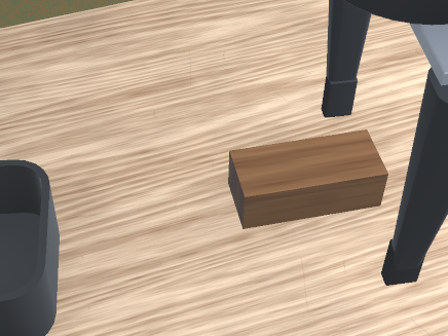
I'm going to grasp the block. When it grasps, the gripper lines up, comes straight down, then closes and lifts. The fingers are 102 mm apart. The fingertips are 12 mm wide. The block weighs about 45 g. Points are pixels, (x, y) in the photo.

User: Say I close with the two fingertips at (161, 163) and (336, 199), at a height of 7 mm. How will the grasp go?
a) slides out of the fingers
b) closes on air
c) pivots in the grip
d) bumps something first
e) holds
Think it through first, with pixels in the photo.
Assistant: Way in: a finger hits the block at (340, 181).
Answer: d
